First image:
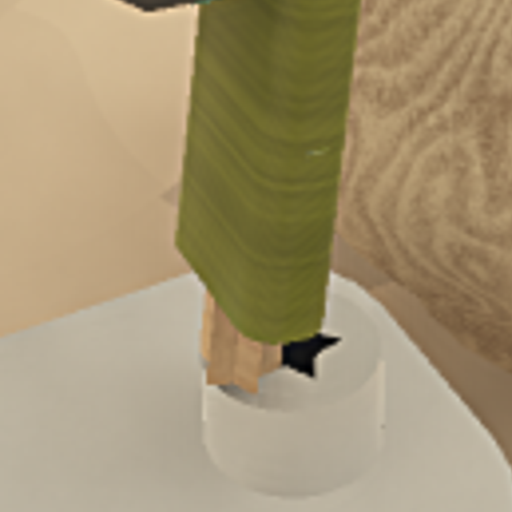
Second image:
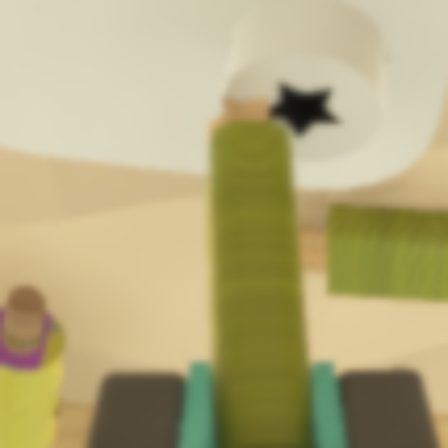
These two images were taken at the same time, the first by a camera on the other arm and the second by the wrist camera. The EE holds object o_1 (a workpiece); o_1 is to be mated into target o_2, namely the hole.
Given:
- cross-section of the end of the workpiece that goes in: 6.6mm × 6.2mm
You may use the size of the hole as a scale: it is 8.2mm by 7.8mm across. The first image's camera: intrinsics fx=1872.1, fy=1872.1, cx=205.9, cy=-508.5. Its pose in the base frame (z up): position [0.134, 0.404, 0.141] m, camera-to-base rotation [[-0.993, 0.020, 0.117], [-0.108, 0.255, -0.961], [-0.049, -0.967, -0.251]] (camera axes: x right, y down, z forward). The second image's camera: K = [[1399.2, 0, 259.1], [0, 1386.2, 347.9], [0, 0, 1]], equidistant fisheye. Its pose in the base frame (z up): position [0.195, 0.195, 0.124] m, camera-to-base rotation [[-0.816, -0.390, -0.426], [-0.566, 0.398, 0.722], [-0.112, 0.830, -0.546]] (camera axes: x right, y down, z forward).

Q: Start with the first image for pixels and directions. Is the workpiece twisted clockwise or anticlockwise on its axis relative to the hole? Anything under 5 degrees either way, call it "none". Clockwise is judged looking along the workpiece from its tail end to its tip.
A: none

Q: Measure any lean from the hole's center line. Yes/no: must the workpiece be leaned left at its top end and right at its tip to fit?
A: yes

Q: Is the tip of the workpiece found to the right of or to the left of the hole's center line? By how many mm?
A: left, 4 mm

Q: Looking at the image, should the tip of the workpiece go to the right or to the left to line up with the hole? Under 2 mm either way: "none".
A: right

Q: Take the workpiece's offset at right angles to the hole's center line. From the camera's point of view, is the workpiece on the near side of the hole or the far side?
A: The near side.

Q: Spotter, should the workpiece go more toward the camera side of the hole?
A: No

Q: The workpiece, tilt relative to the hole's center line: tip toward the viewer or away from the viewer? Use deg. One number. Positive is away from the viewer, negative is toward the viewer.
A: -4

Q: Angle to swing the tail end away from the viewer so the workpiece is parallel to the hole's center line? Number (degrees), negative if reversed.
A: -4
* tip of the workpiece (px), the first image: (237, 369)
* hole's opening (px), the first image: (290, 345)
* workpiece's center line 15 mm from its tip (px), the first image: (256, 196)
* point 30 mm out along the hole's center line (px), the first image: (275, 12)
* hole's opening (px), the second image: (301, 109)
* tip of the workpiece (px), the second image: (243, 115)
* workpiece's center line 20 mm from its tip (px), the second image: (253, 290)
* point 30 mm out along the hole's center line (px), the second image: (266, 383)
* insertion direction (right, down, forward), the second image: [0.11, -0.83, 0.55]
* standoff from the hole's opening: 1 mm
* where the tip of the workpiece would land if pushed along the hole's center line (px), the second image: (244, 110)
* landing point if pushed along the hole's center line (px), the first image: (237, 376)
